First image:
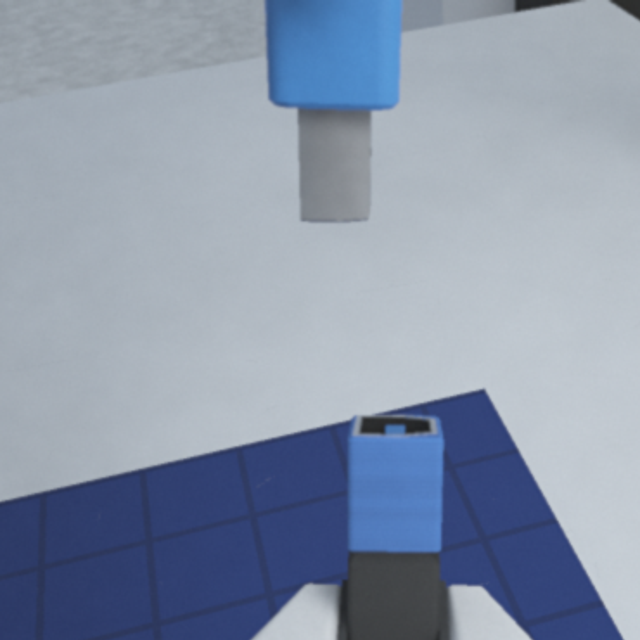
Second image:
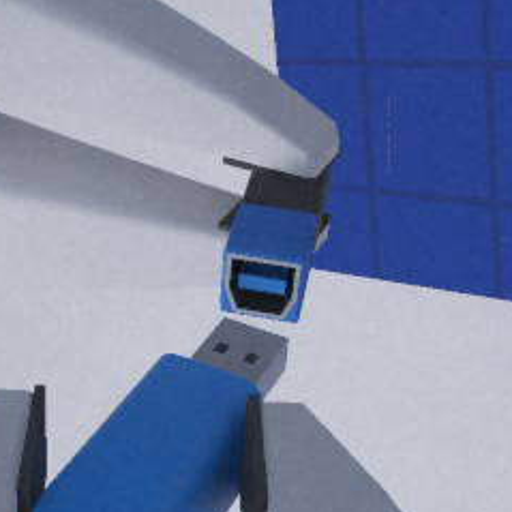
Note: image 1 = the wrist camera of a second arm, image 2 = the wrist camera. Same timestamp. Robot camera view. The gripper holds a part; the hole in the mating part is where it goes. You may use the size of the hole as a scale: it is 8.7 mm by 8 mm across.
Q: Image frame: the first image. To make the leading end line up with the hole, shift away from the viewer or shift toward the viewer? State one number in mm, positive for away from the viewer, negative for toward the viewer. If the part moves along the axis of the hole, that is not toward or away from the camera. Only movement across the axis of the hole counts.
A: -3
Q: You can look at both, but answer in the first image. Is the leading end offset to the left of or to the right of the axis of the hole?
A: left
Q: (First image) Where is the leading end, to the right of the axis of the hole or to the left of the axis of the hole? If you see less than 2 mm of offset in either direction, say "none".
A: left
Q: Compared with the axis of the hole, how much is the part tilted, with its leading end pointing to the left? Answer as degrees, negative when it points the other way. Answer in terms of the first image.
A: 0.4
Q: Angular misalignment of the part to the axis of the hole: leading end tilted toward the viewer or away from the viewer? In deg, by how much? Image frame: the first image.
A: away, 14.8 degrees
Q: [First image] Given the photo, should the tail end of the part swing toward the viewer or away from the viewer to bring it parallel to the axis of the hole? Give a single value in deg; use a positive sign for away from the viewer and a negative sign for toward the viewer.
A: 14.8
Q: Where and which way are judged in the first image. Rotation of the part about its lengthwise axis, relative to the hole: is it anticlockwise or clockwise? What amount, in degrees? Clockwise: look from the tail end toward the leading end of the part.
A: 0.0 degrees
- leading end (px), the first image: (336, 212)
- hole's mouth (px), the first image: (395, 425)
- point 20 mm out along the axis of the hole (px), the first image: (397, 247)
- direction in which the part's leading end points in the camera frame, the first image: [-0.03, 0.88, 0.47]
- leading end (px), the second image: (254, 351)
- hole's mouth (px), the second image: (261, 287)
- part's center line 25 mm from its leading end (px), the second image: (151, 487)
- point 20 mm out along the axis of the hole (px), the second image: (235, 376)
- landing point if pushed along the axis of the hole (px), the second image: (283, 247)
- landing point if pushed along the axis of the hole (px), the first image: (337, 420)
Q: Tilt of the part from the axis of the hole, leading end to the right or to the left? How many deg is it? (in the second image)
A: right, 14.5 degrees
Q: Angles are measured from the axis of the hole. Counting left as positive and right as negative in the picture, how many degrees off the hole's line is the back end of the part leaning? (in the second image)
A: 14.5°
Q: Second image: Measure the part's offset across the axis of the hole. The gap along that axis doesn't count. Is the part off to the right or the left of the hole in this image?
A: The right
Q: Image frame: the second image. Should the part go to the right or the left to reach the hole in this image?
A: The left
